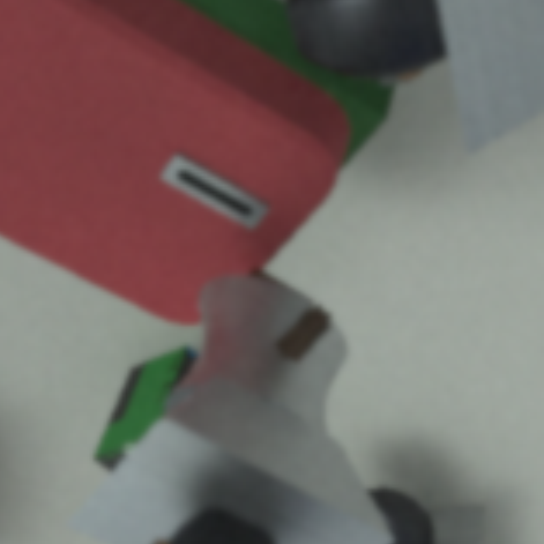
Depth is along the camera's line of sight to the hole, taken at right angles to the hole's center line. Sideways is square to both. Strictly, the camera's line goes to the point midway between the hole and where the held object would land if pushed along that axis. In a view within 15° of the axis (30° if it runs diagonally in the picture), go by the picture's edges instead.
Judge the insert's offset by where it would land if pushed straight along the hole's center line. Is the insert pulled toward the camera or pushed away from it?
pushed
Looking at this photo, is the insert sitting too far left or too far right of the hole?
It's sitting too far right.
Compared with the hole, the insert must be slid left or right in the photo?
Left
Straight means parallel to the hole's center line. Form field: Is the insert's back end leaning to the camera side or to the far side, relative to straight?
The back end leans 10° to the camera side.
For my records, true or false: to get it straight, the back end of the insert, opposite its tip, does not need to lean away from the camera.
False
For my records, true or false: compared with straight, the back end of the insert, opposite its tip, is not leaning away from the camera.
True
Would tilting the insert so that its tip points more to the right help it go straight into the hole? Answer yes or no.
yes
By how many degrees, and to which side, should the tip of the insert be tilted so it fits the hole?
3° to the right
